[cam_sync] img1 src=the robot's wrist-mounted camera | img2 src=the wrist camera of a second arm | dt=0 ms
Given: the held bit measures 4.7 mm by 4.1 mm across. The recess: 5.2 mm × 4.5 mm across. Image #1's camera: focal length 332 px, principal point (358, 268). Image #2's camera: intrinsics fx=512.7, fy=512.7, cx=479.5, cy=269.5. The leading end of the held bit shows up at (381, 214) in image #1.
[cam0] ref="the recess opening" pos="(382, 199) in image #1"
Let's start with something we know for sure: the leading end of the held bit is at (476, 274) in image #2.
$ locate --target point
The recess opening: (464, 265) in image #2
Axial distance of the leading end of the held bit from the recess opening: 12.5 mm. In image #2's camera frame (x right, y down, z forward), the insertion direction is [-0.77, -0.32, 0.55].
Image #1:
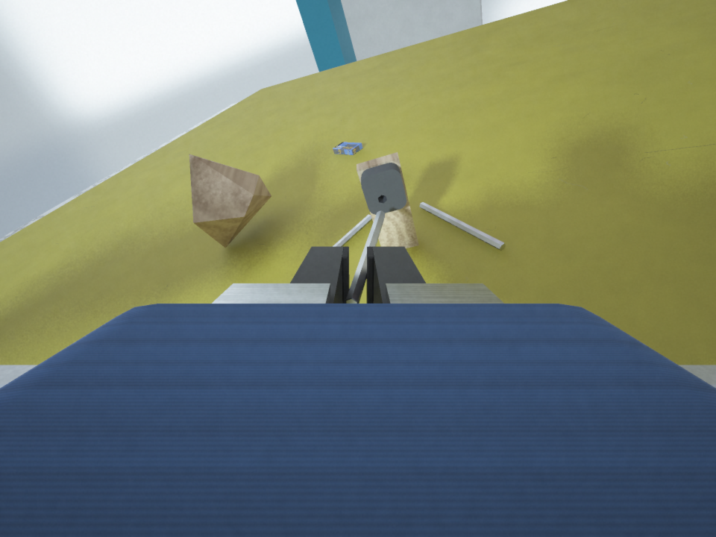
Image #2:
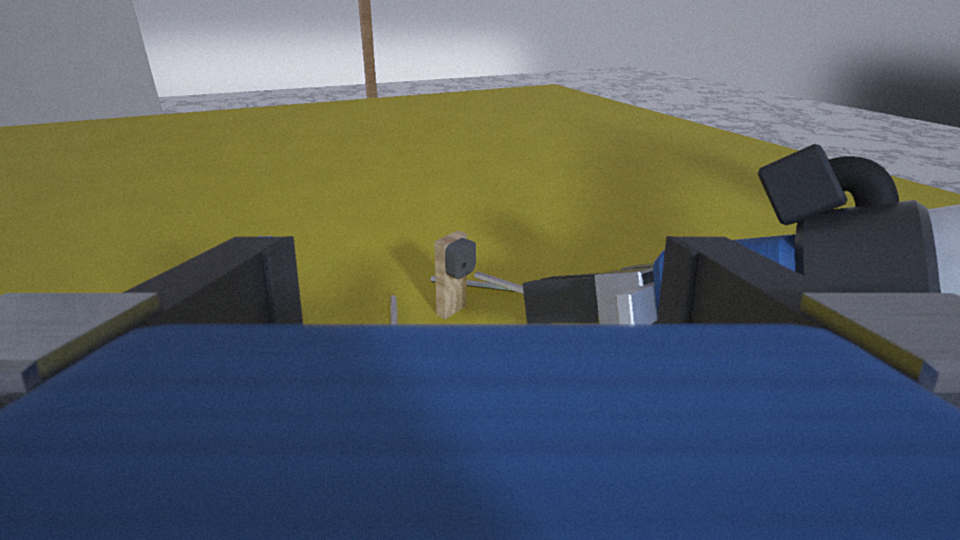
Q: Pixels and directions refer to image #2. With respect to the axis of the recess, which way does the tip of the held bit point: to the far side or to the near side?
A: far side

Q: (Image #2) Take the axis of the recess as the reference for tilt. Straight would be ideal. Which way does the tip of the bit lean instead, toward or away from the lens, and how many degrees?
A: Away from the lens, 12°

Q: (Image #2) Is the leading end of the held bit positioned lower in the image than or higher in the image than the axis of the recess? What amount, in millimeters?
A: 2 mm lower

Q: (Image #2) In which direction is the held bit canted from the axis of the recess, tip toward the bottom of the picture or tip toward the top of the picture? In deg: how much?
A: 3° down

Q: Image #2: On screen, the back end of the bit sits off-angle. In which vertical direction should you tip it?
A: Down

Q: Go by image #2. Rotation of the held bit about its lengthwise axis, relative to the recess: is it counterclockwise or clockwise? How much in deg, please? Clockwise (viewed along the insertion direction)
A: Can't tell exactly from this view: probably between 27° clockwise and 2° counterclockwise. I'd look again from closer, or from another side.
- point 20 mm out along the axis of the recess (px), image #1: (384, 218)
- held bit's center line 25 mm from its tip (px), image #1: (373, 236)
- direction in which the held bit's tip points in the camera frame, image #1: [0.19, -0.53, 0.83]
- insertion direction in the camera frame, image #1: [0.00, -0.64, 0.77]
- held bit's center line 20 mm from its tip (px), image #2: (498, 281)
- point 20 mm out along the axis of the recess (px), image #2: (487, 275)
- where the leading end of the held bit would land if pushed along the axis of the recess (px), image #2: (462, 268)
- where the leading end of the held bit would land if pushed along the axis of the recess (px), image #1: (379, 202)

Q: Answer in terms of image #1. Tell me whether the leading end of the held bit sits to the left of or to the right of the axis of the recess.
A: left

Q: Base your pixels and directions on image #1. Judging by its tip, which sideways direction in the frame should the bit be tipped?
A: Left

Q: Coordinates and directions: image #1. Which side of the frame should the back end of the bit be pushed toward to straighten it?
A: Right
